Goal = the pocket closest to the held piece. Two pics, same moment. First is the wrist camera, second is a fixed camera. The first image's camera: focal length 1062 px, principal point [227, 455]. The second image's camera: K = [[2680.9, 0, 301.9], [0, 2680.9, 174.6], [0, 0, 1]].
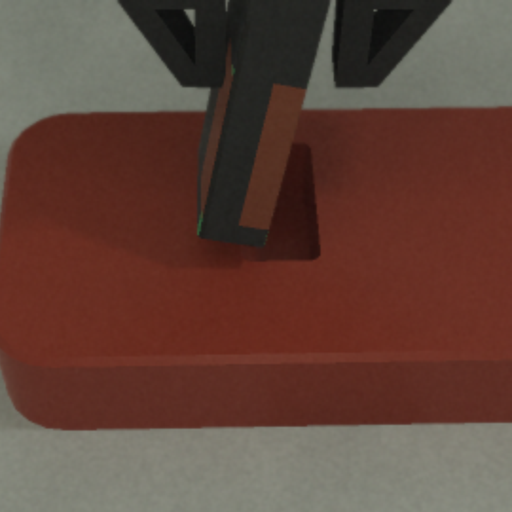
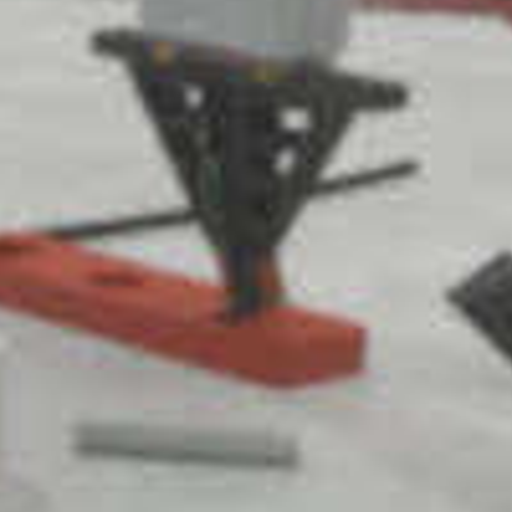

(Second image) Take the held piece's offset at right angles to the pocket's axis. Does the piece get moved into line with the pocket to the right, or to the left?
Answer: left
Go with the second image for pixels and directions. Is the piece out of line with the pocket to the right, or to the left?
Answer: right
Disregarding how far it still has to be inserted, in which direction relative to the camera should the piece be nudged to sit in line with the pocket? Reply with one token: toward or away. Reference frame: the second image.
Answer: away
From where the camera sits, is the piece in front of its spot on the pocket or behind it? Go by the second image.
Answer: in front
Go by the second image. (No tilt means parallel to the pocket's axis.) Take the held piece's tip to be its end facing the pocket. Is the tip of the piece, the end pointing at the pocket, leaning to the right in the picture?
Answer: Yes
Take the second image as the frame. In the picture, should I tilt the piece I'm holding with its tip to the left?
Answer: Yes
